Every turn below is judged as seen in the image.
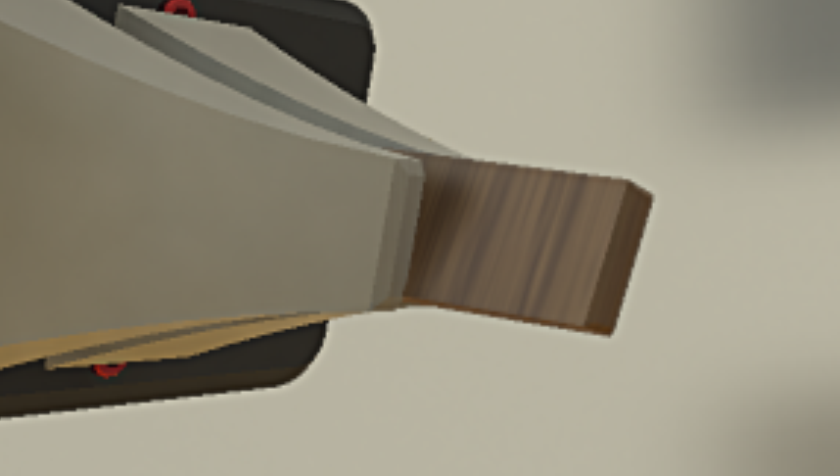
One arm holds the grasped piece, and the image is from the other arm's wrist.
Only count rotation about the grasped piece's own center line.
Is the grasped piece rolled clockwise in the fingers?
yes
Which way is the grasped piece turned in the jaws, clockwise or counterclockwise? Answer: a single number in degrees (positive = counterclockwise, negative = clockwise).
-15
